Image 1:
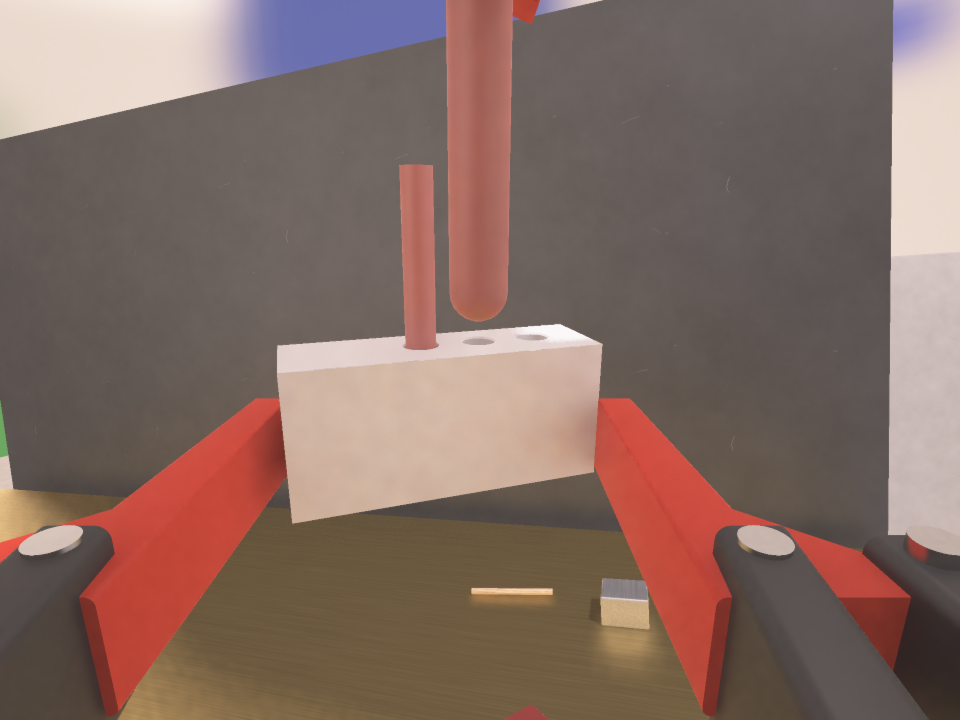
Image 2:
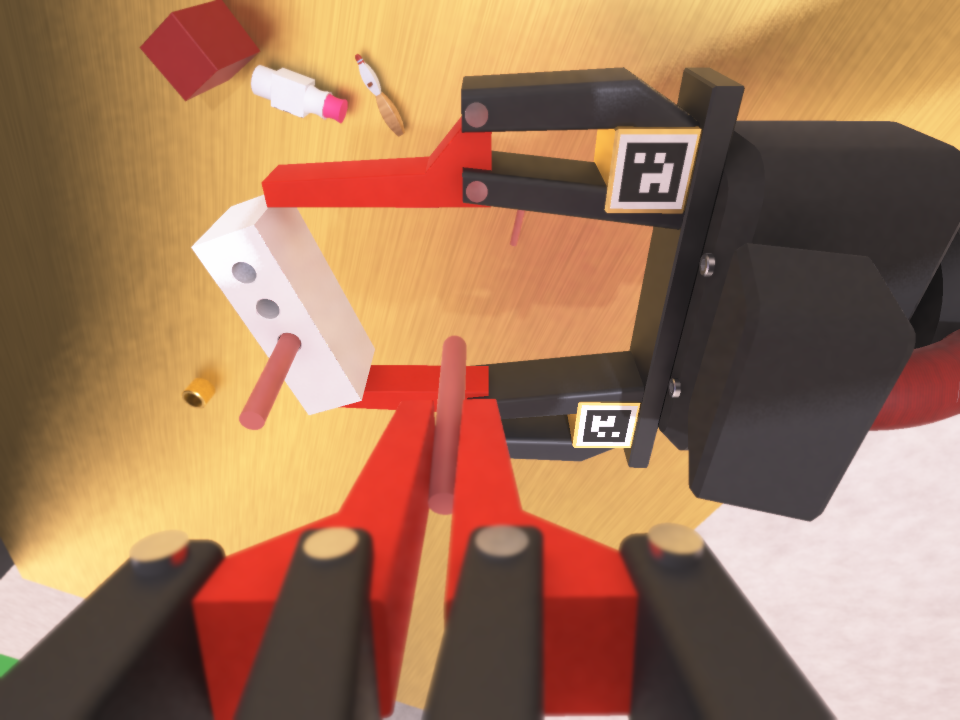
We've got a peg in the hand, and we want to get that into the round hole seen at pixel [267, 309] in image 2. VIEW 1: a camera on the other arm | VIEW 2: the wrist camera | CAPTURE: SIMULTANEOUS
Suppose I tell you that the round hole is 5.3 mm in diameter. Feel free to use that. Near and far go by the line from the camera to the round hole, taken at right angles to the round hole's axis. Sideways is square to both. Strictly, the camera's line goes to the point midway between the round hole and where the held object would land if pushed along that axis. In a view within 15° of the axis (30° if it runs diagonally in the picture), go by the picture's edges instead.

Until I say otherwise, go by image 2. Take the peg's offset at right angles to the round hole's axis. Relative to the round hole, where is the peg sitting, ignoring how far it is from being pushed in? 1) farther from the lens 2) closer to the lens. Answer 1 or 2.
2

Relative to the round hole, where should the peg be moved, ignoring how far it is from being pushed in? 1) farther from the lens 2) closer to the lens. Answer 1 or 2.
1

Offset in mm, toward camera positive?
16 mm

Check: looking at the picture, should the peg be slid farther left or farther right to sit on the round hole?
Farther left
